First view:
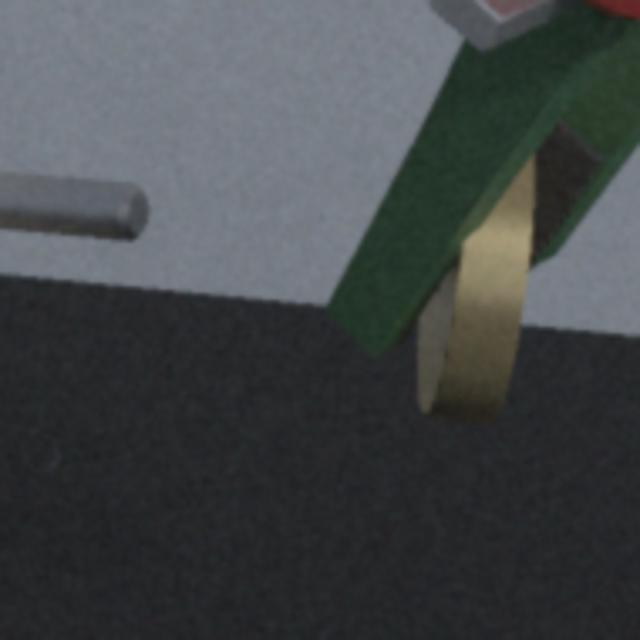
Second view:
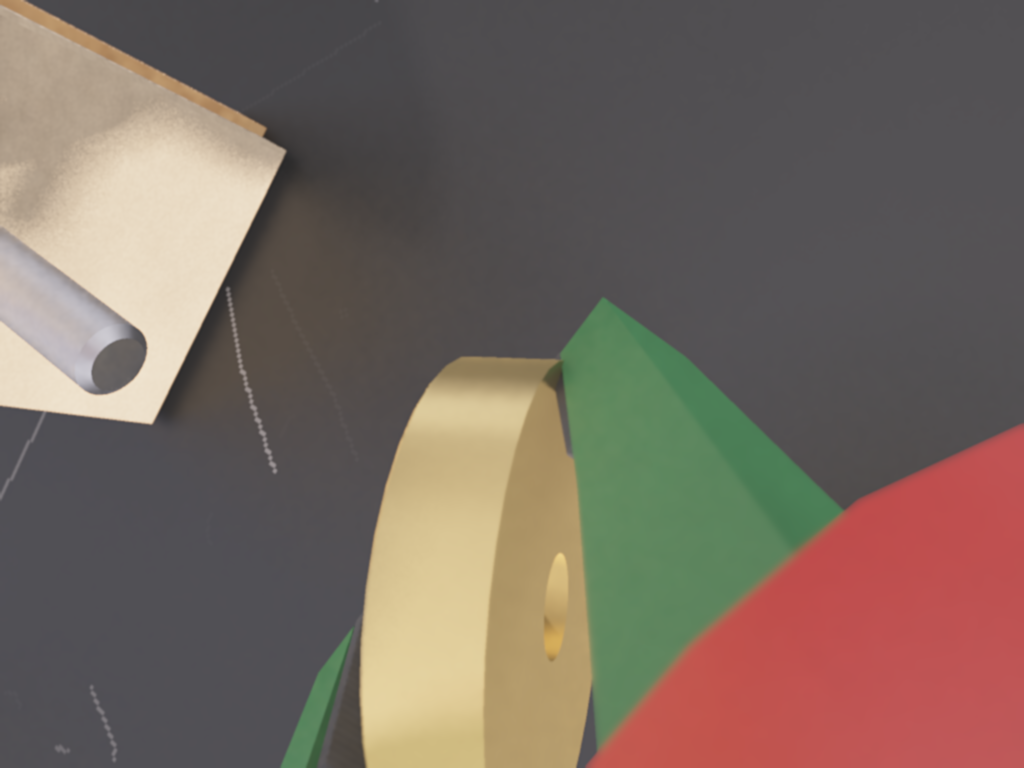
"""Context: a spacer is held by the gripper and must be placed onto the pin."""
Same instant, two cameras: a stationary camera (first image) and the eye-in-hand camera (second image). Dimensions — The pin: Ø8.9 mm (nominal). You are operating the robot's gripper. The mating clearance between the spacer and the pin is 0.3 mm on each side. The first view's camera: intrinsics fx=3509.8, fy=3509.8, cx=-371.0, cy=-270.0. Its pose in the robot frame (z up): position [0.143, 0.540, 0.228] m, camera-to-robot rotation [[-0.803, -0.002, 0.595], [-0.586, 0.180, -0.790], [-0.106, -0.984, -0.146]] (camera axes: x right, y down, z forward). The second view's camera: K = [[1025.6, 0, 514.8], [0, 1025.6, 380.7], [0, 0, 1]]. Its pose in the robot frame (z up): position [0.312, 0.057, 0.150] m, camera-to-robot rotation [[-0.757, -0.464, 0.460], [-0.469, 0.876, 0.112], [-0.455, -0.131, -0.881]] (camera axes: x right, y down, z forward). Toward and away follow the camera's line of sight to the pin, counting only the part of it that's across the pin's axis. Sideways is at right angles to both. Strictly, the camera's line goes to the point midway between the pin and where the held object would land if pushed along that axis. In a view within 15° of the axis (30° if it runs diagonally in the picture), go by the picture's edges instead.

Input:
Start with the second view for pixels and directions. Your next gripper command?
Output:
Swing the spacer's tail end 29.6° down in the image and 2.5° toward the camera, pivoting on its leading end. Move the spacer 2 mm down in the image and 3 mm toward the camera. Then slide it straight on.
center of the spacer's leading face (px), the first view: (441, 261)
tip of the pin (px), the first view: (139, 213)
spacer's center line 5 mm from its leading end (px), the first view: (476, 266)
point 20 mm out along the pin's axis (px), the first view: (259, 224)
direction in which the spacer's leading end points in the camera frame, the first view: [-0.98, -0.13, 0.13]
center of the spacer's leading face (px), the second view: (457, 597)
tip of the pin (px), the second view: (118, 364)
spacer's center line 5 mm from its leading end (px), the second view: (510, 602)
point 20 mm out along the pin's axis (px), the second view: (233, 455)
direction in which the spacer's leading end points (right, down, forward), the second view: [-0.96, -0.04, 0.26]
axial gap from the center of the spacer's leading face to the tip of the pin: 48 mm
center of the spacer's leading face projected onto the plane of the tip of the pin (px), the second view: (147, 359)
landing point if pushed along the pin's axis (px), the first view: (145, 232)
